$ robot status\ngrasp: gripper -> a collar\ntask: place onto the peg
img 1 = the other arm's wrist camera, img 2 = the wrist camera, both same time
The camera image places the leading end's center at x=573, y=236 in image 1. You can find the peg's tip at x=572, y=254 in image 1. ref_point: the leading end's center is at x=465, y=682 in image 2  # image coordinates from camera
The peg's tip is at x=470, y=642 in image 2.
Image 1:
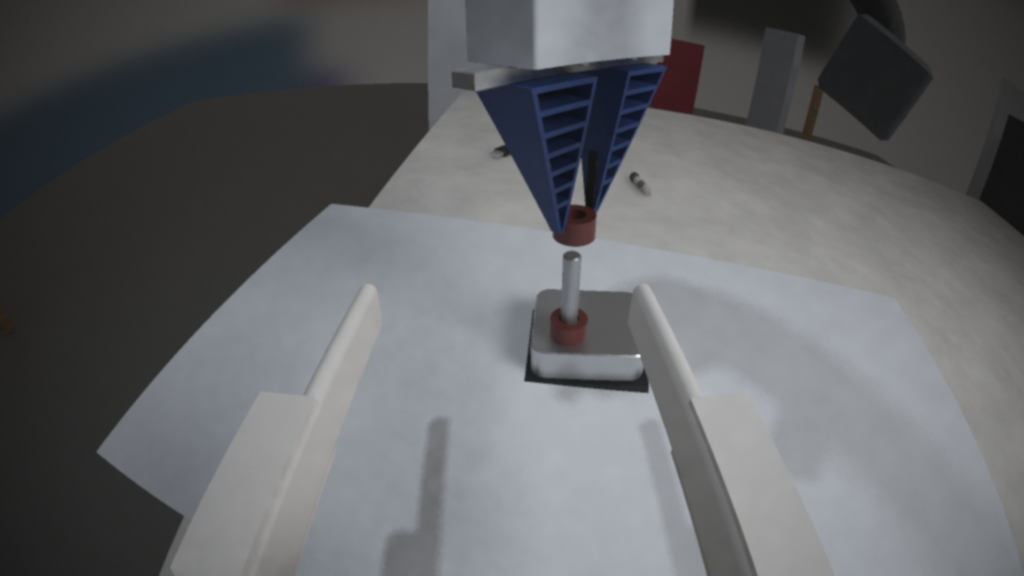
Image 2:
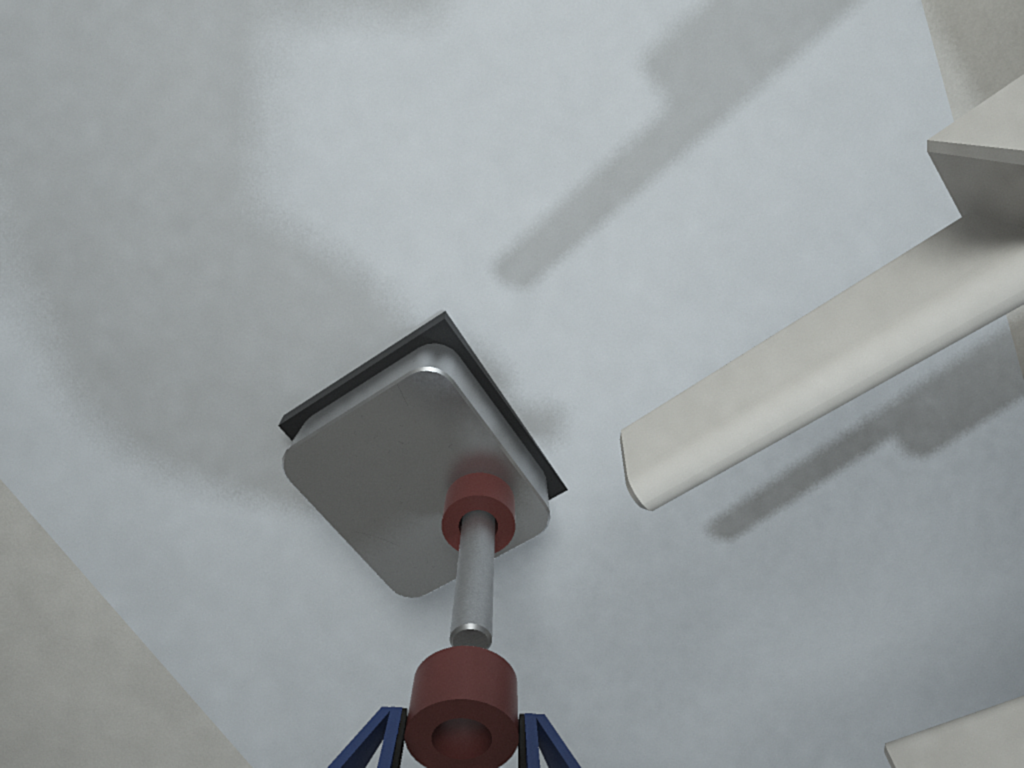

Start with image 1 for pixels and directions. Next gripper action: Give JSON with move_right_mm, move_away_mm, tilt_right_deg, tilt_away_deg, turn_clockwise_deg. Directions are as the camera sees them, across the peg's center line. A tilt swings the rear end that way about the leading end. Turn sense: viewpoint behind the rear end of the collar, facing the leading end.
{"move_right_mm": -0.4, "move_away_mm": -0.3, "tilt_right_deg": 0, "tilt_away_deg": 0, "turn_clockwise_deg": 0}
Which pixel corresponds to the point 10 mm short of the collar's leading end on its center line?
x=574, y=217
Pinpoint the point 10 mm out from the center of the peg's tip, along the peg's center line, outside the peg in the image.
x=573, y=236
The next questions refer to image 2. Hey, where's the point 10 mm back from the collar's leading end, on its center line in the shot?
x=462, y=731
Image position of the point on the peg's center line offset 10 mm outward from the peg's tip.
x=467, y=683
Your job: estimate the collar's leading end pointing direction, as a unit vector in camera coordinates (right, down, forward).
[-0.01, -0.40, 0.92]
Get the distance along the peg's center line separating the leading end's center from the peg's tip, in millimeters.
10.0 mm
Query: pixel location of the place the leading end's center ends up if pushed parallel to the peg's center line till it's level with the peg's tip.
x=468, y=641
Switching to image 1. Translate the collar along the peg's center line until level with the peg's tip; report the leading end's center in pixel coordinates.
x=573, y=254
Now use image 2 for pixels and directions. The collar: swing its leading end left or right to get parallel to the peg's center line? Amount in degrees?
Right, 0.1°
